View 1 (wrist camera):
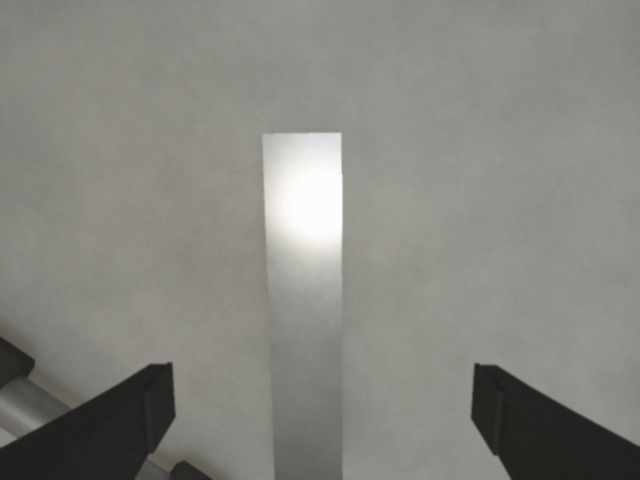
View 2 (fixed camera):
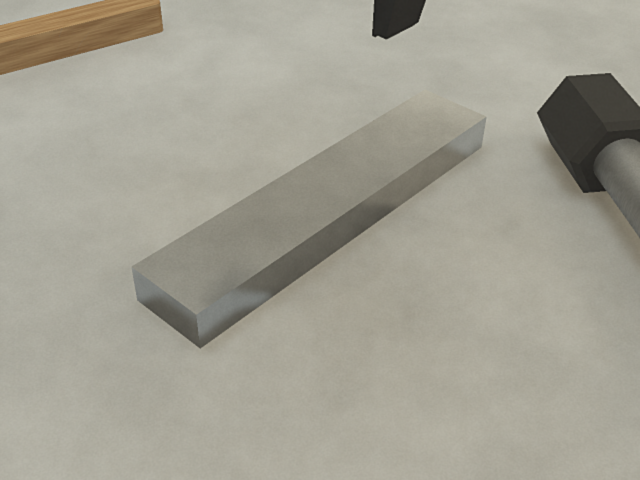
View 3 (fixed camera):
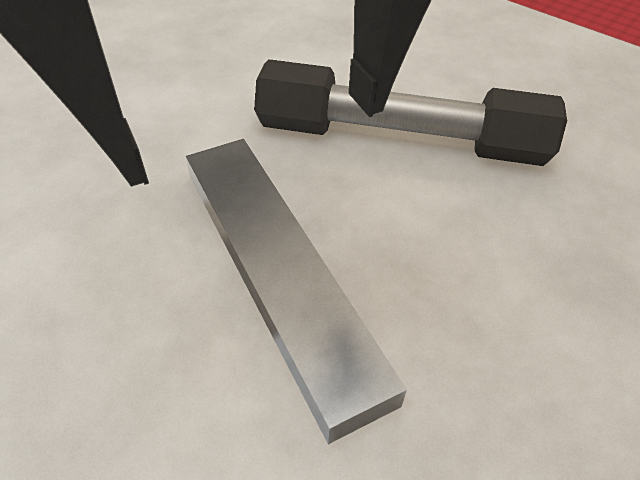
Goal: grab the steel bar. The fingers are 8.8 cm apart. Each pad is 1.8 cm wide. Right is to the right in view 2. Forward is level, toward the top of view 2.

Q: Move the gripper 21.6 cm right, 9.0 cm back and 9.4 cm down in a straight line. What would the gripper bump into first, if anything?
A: The dumbbell
